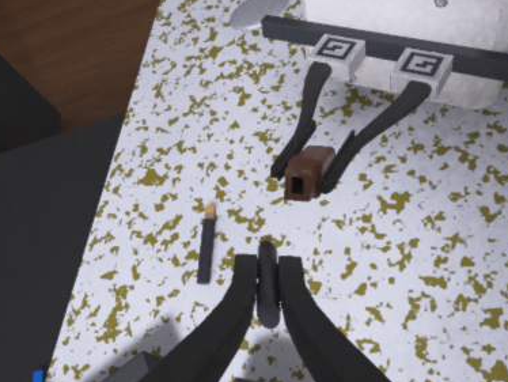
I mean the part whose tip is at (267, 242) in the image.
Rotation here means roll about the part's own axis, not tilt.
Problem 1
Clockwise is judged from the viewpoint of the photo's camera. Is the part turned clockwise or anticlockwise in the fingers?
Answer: anticlockwise

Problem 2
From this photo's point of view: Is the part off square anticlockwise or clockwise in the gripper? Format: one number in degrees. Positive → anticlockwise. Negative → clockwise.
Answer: 18

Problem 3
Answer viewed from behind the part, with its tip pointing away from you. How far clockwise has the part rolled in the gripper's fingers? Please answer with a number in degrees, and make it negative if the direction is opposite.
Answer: -18

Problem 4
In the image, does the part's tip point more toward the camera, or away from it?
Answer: away

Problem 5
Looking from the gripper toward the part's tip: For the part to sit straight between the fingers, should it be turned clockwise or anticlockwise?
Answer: clockwise
